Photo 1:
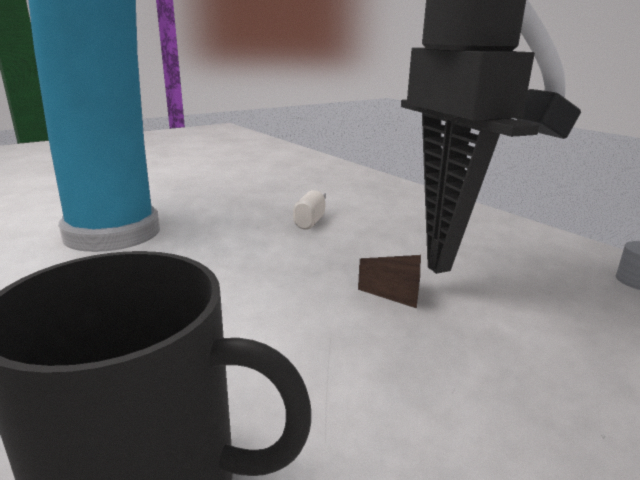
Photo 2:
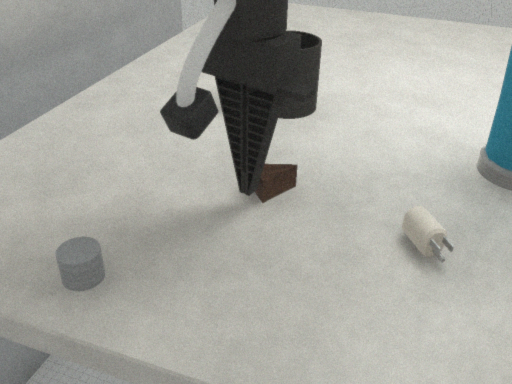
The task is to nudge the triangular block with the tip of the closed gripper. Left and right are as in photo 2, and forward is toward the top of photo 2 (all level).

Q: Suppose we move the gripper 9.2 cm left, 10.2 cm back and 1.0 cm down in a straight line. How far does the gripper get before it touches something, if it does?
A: All the way
